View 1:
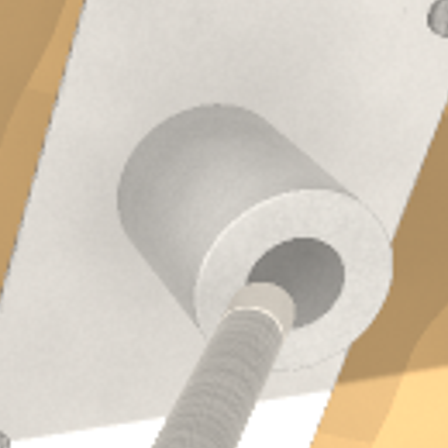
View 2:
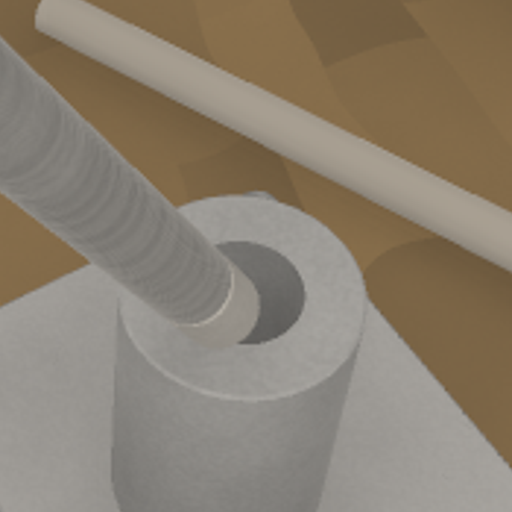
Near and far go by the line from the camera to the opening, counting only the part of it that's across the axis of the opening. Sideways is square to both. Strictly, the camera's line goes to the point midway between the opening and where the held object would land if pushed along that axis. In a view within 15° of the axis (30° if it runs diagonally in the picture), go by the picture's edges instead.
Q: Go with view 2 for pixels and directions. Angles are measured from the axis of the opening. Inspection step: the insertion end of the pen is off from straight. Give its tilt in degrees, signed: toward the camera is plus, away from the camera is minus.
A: -22°
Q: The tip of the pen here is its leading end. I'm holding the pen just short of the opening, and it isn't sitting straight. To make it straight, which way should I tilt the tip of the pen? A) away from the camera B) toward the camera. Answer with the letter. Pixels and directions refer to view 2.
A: B
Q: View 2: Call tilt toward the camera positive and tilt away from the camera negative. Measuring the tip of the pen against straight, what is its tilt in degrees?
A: -22°
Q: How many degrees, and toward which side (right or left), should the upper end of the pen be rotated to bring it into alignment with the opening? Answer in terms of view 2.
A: 18° to the right
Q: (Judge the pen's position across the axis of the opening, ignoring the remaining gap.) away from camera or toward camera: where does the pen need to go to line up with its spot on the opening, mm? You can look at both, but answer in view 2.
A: away from camera, 5.6 mm
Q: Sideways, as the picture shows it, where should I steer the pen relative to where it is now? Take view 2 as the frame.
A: Further right
